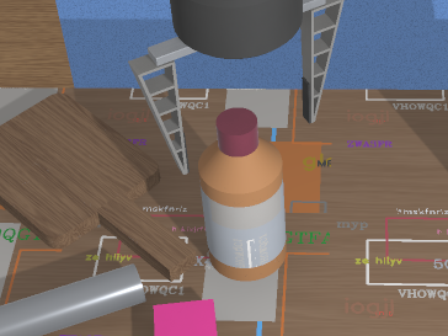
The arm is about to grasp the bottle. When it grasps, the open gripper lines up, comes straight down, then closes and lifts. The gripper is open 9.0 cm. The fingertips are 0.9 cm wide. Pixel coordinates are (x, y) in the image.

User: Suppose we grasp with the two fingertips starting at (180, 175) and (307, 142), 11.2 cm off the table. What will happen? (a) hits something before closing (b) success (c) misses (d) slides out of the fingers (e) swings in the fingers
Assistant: d
